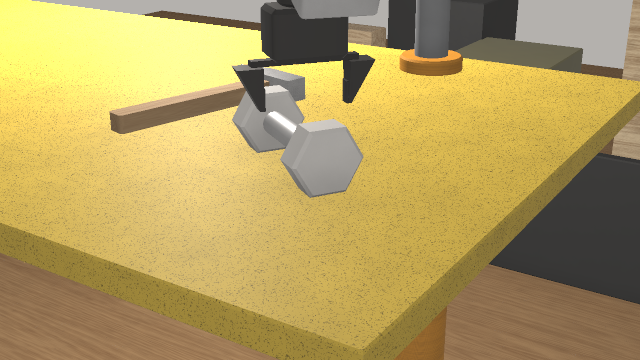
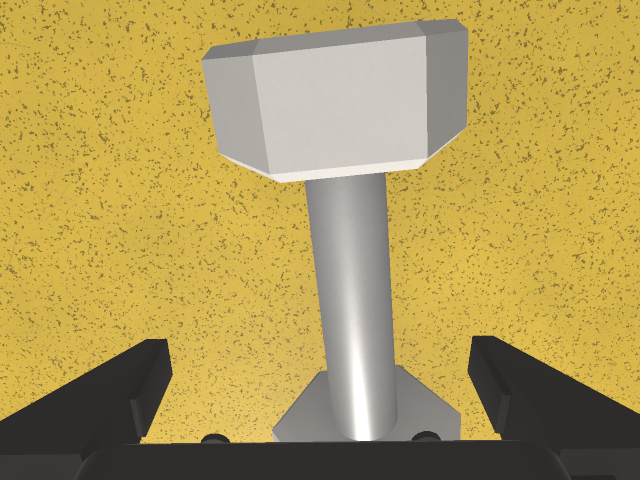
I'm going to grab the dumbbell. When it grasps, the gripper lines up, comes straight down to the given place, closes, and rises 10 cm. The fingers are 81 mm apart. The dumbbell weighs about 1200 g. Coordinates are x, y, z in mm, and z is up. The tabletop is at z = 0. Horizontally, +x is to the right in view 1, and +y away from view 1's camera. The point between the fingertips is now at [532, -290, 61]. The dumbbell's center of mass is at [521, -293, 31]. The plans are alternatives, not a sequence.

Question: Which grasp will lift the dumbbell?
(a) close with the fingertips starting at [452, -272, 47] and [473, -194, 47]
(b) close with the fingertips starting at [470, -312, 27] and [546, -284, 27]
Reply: (b)
